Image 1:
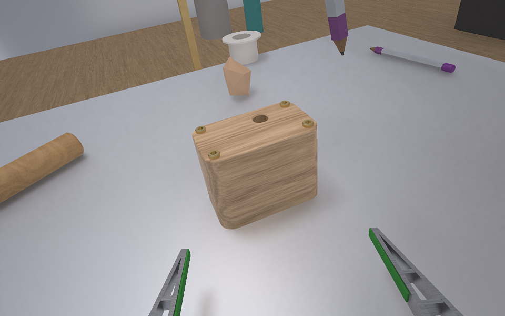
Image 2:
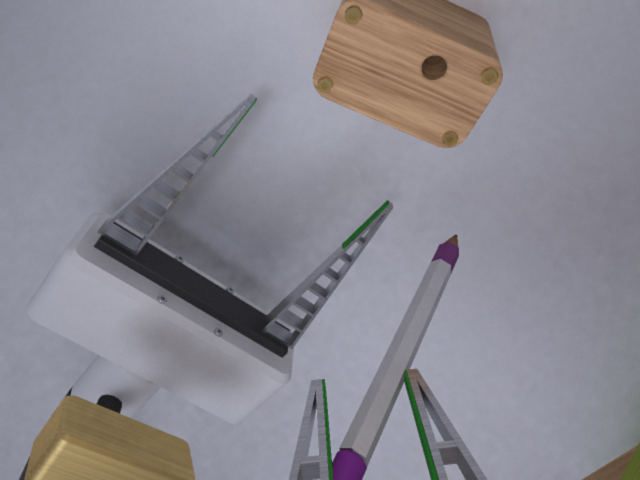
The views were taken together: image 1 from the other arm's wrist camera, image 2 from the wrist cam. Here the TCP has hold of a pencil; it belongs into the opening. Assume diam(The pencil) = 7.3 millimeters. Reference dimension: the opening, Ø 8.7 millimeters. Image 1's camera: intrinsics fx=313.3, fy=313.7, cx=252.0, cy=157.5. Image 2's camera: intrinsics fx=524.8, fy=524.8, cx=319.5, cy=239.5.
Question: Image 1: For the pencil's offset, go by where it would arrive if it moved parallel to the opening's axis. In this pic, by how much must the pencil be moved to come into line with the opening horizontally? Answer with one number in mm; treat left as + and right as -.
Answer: +40 mm
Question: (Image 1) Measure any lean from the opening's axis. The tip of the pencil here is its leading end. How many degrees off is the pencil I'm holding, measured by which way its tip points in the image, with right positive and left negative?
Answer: 11°
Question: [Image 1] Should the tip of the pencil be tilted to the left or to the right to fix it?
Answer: The tip should be tilted to the left.
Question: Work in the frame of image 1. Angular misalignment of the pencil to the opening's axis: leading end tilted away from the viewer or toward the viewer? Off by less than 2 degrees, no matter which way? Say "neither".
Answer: Away
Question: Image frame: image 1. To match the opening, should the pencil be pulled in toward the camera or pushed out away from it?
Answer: Pushed out
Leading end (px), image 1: x=342, y=54
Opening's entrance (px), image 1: x=260, y=118
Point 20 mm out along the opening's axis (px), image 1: x=255, y=83
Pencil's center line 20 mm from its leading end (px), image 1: x=335, y=8
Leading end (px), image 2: x=456, y=235
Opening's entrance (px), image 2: x=434, y=68
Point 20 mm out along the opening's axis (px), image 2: x=434, y=92
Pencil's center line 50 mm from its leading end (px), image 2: x=408, y=338
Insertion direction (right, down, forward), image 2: [0.16, -0.63, 0.76]
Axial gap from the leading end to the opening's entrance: 38 mm
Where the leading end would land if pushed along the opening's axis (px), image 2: x=452, y=175
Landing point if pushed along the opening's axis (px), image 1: x=339, y=132
